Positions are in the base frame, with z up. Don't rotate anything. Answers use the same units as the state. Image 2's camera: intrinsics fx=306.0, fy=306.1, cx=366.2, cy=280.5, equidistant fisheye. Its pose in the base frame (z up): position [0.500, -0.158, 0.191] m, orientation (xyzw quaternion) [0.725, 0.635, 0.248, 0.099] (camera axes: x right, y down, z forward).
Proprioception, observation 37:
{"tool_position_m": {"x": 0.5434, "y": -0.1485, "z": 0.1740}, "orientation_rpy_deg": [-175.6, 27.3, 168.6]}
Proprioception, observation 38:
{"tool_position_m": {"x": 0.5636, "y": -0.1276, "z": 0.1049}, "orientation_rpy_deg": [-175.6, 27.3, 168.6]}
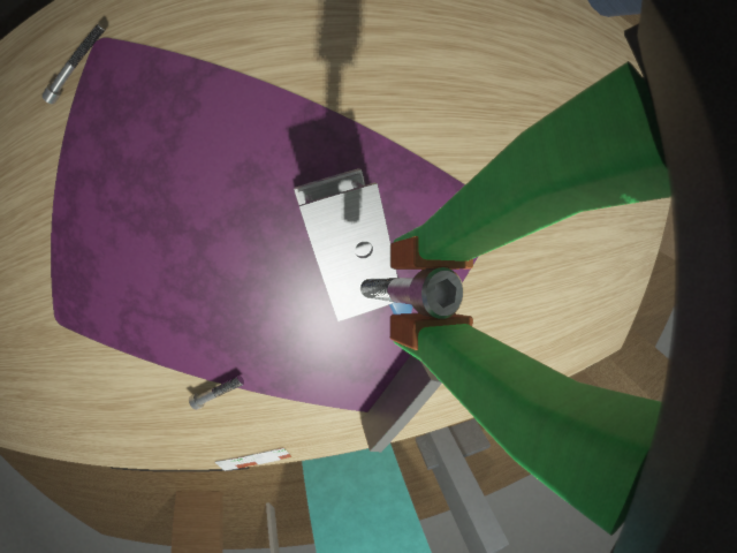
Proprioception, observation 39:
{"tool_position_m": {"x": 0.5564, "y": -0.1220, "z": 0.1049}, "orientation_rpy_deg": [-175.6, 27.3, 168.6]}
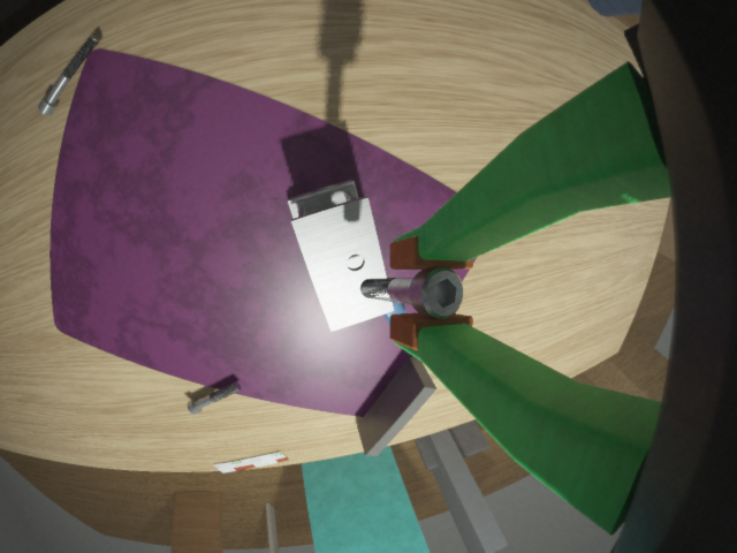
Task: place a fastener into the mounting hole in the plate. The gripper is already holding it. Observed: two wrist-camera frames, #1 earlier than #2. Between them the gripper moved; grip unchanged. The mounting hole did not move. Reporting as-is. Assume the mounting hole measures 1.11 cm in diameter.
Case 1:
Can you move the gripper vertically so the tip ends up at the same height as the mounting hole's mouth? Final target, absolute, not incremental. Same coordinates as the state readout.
{"x": 0.5564, "y": -0.1220, "z": 0.0727}

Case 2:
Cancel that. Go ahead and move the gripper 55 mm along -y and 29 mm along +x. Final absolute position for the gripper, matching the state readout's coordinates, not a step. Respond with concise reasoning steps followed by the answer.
Now at {"x": 0.5564, "y": -0.1220, "z": 0.1049}
Move by {"x": 0.0290, "y": -0.0550, "z": 0.0000}
x: 0.5564 + 0.0290 = 0.5854
y: -0.1220 - 0.0550 = -0.1770
z: 0.1049 + 0.0000 = 0.1049
=> {"x": 0.5854, "y": -0.1770, "z": 0.1049}

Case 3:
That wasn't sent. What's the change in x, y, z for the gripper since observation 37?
{"x": 0.0130, "y": 0.0265, "z": -0.0691}
